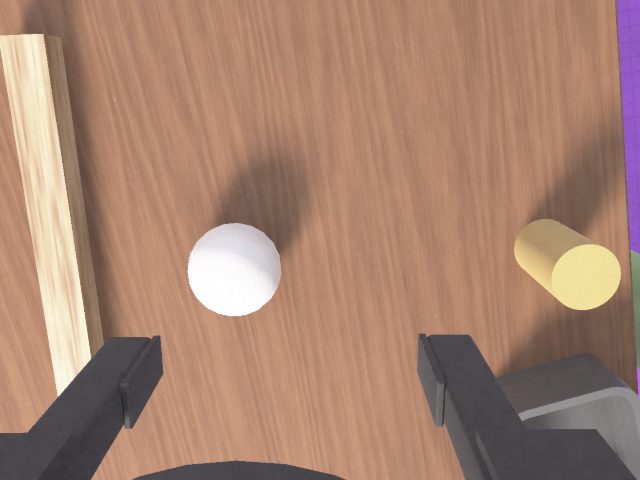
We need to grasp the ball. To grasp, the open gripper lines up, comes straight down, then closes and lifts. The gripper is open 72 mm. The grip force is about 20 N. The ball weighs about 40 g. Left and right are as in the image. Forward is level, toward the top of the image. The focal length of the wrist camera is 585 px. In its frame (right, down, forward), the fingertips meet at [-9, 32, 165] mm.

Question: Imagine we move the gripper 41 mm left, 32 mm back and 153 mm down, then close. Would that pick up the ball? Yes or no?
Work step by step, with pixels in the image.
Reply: Open fingertips: [164, 286] and [295, 285]
Their height above the table: 26 mm
Way in: clear.
The fingers overlap it by 24 mm from their tips.
Width at the pads: 49 mm
Once gripped, the pads press on it about 10° from head-on.
Weight: about 40 g
Center of mass: [235, 269], 9 mm horizontally from the middle of where it's gripped
The pads can hold that.
Answer: Yes
